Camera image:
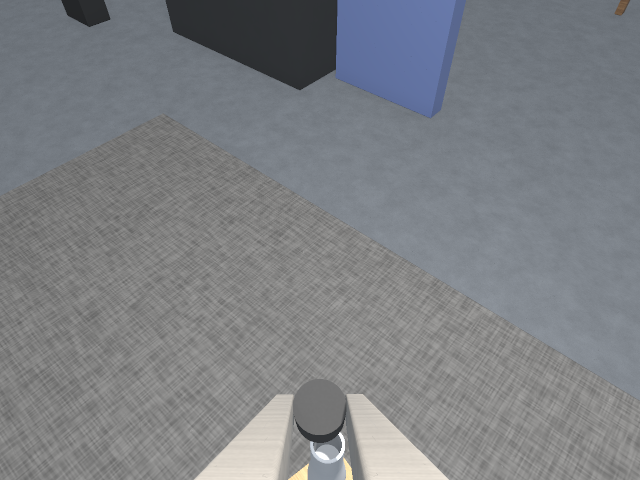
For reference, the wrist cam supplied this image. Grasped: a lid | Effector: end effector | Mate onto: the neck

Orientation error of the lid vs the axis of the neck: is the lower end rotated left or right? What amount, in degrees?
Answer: 0°
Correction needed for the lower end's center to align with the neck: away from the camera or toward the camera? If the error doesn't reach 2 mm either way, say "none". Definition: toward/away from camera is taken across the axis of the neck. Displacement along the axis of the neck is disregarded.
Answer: none
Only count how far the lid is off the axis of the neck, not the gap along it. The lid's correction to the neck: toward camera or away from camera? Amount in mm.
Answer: Toward camera, 1.1 mm.
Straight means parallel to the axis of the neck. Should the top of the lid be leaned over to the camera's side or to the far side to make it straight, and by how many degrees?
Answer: To the far side, 8 degrees.
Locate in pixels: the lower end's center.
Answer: x=320, y=416
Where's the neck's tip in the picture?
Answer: x=327, y=444
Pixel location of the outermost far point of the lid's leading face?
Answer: x=320, y=391
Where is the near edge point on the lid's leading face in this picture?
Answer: x=319, y=443
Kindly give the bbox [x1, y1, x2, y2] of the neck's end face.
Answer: [310, 426, 345, 463]
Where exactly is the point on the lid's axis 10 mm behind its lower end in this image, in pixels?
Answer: x=319, y=408
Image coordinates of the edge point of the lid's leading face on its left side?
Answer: x=295, y=415
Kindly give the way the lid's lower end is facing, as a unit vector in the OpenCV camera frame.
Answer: [0.01, 0.55, 0.84]
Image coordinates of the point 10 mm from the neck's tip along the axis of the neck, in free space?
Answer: x=327, y=434
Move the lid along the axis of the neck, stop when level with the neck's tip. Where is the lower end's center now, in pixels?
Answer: x=320, y=440
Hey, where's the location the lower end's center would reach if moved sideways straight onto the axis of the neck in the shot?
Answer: x=328, y=420
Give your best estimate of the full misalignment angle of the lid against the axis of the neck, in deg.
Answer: 8
